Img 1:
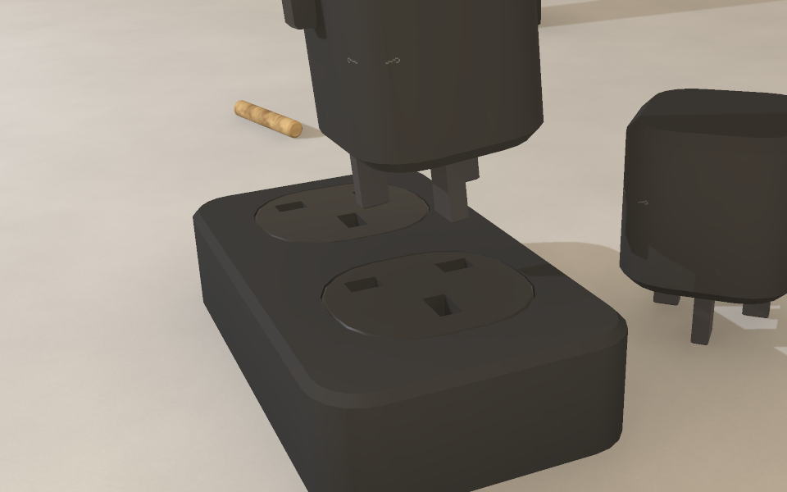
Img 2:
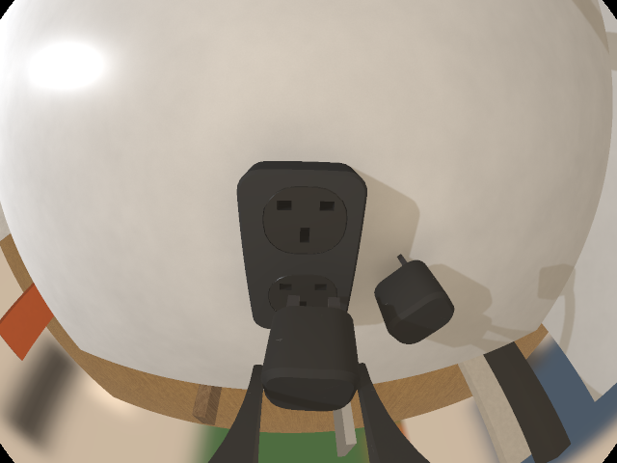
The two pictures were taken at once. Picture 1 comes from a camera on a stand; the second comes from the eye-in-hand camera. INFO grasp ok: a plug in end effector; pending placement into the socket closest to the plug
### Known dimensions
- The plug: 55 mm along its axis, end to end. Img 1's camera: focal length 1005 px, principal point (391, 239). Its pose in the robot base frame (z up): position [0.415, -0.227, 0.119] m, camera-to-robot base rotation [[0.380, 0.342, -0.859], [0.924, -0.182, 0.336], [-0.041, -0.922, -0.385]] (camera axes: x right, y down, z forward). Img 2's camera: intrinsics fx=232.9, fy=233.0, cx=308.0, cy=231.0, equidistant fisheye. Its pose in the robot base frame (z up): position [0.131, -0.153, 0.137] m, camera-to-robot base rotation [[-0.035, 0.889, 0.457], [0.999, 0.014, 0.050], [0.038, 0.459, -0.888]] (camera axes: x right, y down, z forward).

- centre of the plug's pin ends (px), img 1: (436, 205)
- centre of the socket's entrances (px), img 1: (427, 291)
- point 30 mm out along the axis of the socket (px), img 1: (423, 157)
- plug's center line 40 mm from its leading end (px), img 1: (416, 19)
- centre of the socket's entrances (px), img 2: (302, 298)
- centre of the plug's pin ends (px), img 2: (313, 310)
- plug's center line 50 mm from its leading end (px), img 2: (309, 388)
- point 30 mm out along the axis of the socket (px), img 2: (303, 334)
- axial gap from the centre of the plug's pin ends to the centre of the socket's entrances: 16.6 mm
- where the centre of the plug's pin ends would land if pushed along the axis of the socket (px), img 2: (311, 291)
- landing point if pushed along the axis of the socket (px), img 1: (438, 275)

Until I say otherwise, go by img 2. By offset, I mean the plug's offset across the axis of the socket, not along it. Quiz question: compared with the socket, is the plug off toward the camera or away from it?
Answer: Toward it

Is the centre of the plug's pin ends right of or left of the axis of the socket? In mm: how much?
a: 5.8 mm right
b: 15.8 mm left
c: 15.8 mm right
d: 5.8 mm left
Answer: a

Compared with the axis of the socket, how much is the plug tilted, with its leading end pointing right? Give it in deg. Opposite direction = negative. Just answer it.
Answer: +5

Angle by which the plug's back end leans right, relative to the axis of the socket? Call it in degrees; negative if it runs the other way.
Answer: -5
